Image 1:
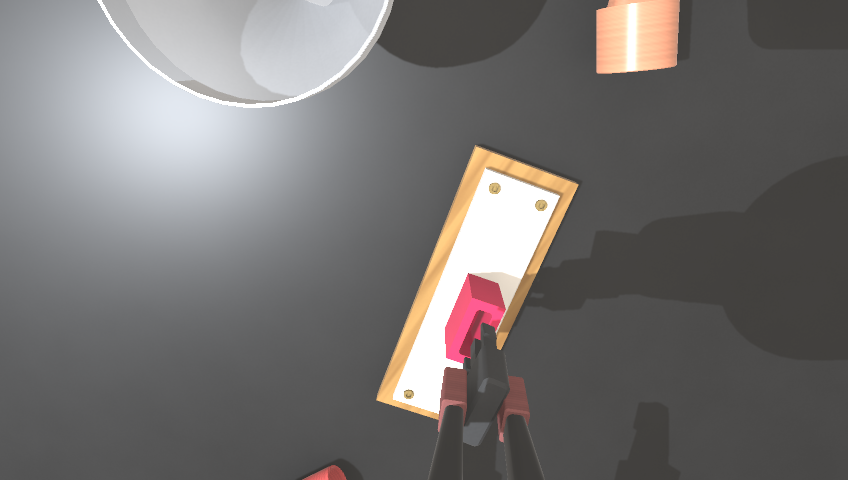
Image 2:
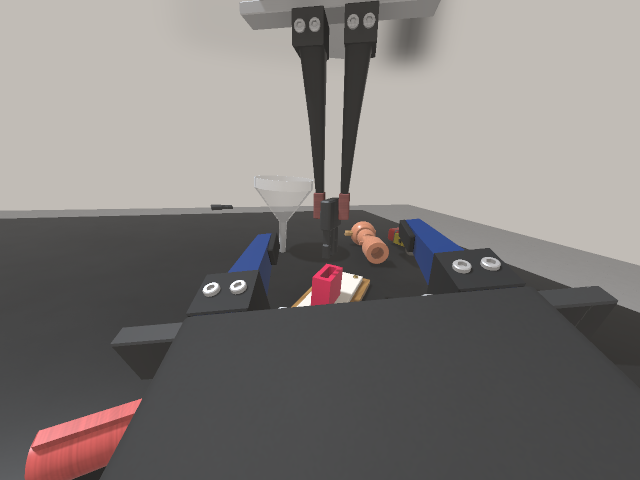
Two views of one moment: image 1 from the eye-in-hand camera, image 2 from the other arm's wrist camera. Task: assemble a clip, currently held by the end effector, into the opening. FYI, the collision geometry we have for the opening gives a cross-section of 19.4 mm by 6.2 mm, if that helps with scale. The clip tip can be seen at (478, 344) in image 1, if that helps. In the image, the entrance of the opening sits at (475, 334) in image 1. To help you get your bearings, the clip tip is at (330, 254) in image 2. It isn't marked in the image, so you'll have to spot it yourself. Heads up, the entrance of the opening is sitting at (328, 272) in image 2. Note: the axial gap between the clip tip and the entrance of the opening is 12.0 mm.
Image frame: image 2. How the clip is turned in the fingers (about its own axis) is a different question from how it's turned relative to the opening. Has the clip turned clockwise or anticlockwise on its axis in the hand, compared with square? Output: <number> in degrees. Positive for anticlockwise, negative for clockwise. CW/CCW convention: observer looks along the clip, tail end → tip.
-16
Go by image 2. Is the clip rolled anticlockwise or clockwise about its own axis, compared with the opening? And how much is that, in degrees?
2° clockwise
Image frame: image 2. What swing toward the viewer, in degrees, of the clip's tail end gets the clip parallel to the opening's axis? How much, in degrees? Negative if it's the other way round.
+1
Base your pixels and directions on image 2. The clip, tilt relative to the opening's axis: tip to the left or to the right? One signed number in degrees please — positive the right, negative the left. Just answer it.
+3
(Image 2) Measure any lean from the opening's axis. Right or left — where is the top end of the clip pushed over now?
It is pushed over to the left.
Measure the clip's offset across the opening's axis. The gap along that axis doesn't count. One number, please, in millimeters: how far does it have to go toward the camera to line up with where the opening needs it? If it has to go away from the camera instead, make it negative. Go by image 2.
+2.9 mm
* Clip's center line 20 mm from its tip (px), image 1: (480, 376)
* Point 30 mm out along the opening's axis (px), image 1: (482, 382)
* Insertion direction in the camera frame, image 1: [0.02, -0.32, 0.95]
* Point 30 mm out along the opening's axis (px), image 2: (332, 231)
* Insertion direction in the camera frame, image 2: [-0.07, 0.95, 0.31]
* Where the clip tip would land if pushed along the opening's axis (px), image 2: (328, 270)
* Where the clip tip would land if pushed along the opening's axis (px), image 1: (476, 327)
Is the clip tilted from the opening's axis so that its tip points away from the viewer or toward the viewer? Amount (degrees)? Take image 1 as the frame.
2° away
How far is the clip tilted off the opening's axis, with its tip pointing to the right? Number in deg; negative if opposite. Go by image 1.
+3
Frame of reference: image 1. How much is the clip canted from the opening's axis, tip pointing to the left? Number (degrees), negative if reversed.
-3
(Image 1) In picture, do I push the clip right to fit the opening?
No
